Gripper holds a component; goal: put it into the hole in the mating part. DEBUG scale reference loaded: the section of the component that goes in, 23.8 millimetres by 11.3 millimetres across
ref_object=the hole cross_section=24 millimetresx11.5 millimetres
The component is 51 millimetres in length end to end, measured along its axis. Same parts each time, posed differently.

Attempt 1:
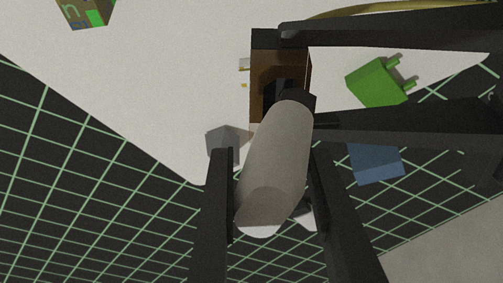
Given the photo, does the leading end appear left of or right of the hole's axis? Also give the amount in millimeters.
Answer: Right, 2.7 mm
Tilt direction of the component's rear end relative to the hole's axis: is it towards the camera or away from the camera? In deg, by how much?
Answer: Towards, 3 deg
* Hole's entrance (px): (278, 107)
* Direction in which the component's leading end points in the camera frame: [0.19, -0.57, 0.80]

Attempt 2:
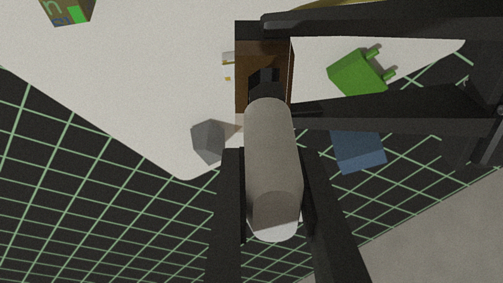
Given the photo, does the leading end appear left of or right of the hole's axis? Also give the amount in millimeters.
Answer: 0.0 mm
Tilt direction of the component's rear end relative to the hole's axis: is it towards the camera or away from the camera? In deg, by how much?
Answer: 0 deg
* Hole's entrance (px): (263, 96)
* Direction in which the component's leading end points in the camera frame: [-0.03, -0.61, 0.79]

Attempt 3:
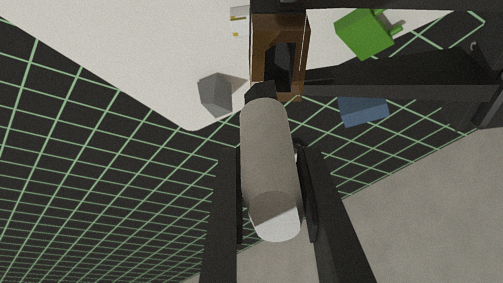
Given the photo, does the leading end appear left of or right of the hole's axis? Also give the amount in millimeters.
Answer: Left, 7.1 mm
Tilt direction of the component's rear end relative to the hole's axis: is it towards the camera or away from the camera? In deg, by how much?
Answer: Towards, 8 deg
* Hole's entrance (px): (278, 68)
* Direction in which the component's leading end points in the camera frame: [-0.03, -0.61, 0.79]
